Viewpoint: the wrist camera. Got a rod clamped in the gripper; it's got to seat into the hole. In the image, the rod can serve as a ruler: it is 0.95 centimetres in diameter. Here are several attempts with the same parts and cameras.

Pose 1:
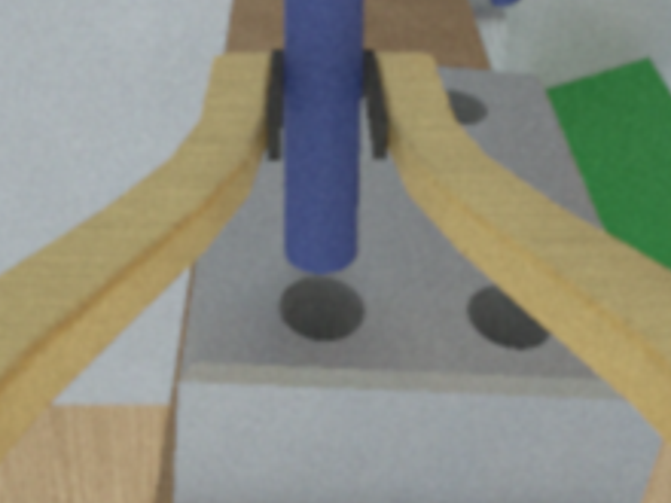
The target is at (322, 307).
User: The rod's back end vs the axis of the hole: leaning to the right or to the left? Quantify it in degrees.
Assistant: 5 deg left
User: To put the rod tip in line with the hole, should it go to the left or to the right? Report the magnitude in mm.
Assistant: 1 mm right

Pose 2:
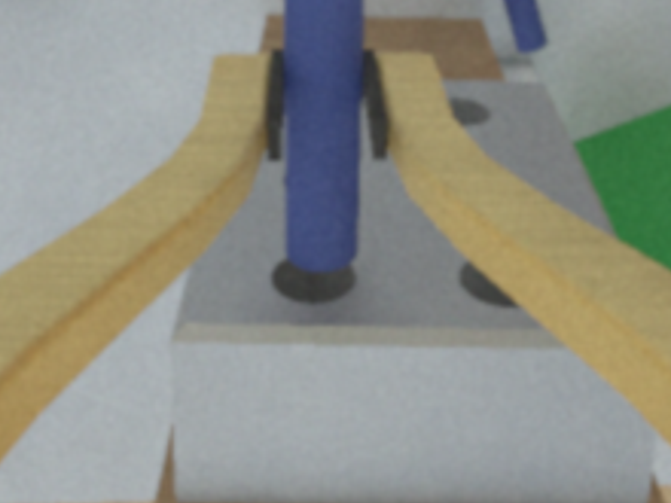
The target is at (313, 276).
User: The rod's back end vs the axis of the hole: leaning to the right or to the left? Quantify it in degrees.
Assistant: 0 deg
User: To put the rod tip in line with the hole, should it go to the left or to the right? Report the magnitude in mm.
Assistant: 1 mm left

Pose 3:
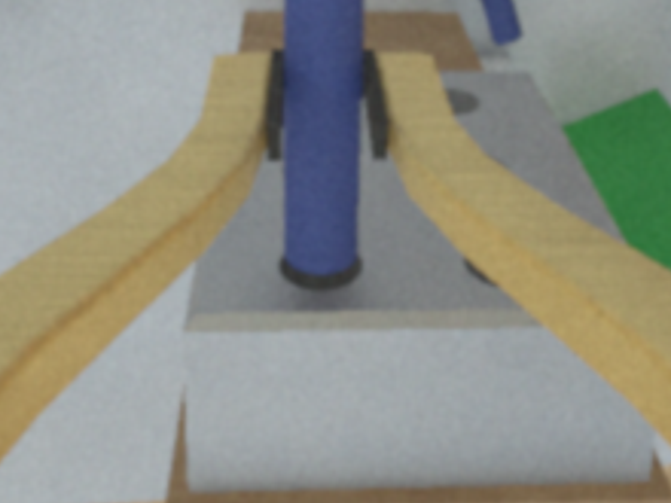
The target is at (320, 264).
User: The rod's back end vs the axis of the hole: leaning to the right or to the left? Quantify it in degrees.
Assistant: 0 deg
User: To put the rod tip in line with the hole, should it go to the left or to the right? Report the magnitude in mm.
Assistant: 0 mm

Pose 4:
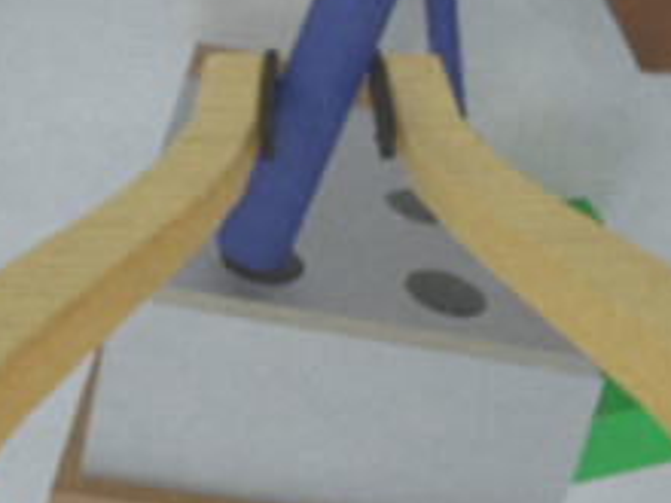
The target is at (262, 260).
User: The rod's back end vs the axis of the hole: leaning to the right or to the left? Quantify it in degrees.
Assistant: 9 deg right
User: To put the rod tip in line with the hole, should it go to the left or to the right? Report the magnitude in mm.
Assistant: 2 mm right

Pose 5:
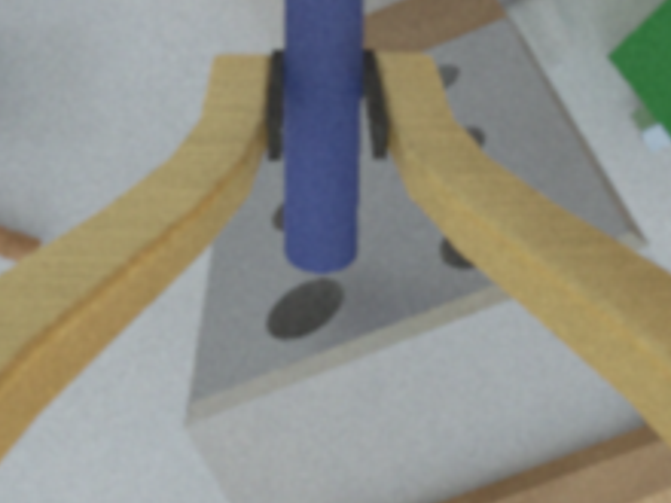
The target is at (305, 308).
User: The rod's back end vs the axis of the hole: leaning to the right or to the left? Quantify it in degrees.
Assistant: 23 deg right
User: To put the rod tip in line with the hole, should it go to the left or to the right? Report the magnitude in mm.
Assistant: 5 mm left

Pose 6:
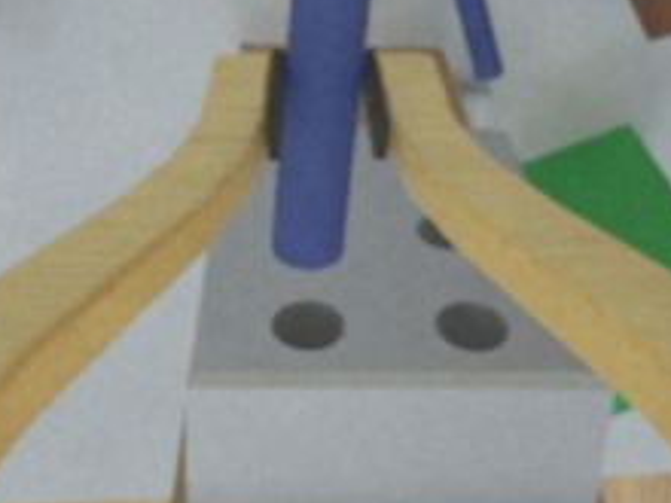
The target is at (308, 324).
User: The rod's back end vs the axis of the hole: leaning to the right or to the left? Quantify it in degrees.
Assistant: 3 deg right
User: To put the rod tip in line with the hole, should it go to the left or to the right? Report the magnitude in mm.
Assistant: 1 mm right

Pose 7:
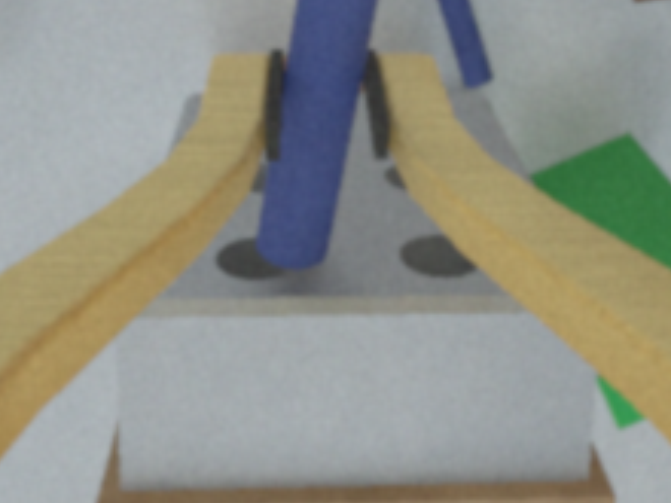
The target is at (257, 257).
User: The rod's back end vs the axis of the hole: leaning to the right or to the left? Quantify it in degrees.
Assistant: 8 deg right
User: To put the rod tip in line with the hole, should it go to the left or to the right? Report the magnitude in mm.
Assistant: 4 mm left

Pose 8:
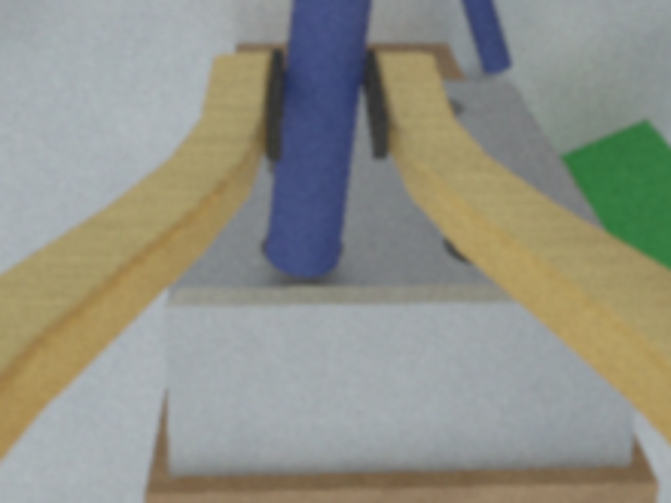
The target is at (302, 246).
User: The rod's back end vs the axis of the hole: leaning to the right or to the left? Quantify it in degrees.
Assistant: 6 deg right
